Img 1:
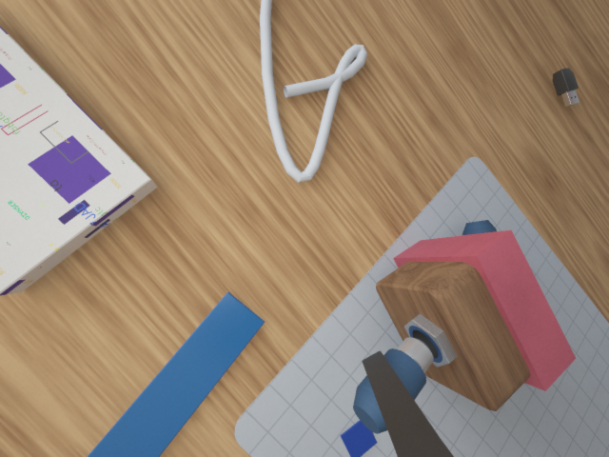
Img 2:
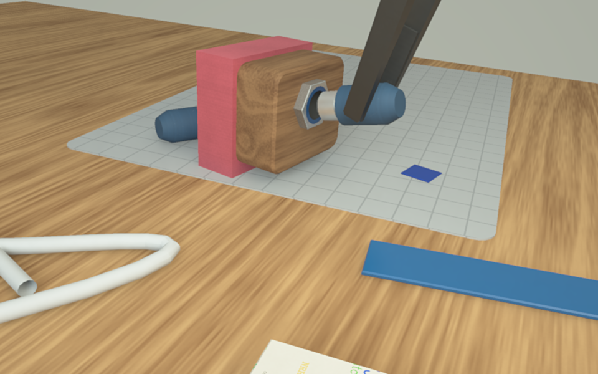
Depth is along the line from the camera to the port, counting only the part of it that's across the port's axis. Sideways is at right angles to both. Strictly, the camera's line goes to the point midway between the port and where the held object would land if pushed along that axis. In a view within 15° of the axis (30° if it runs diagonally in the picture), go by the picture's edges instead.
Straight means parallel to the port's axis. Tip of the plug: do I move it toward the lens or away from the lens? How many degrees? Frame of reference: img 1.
Toward the lens, 10.4°
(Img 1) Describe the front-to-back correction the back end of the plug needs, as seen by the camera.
Leaning away from the camera
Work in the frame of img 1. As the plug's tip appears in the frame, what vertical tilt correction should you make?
Tip tilted down
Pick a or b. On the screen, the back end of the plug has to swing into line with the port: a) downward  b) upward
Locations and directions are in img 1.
b
